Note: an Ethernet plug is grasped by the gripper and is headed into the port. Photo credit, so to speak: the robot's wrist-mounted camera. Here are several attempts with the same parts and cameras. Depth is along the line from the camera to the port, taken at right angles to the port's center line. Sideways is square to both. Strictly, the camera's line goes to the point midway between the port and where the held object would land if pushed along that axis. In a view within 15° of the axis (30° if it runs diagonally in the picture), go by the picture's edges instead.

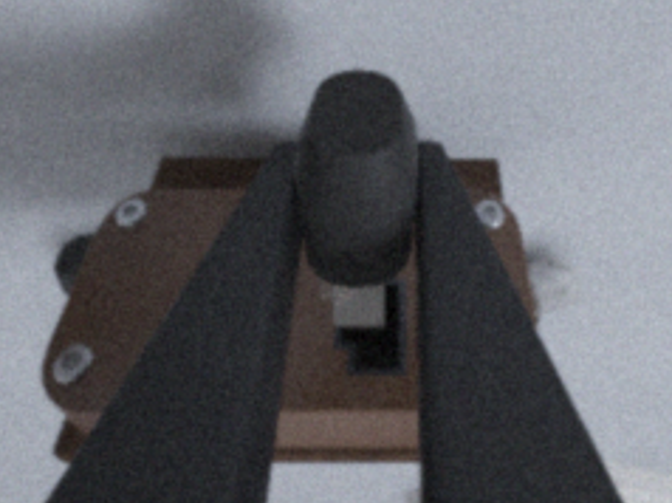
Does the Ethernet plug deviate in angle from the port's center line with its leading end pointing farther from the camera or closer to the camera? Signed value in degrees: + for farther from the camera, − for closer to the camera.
-2
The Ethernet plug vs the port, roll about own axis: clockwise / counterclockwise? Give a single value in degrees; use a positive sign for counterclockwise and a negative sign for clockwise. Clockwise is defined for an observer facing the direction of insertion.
0

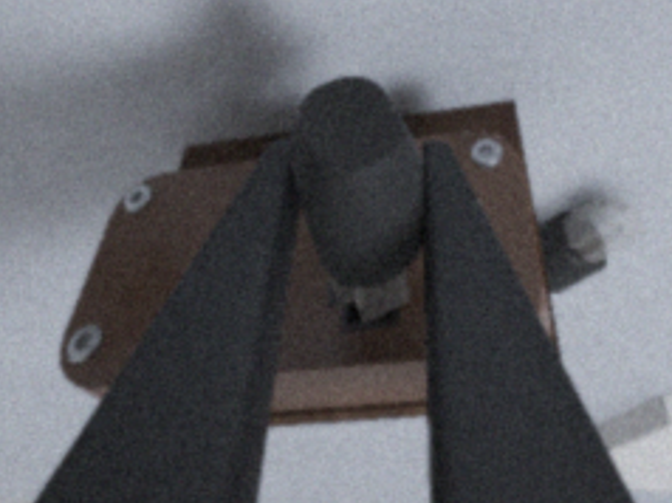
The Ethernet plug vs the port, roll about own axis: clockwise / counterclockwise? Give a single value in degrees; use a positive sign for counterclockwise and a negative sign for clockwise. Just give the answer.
26
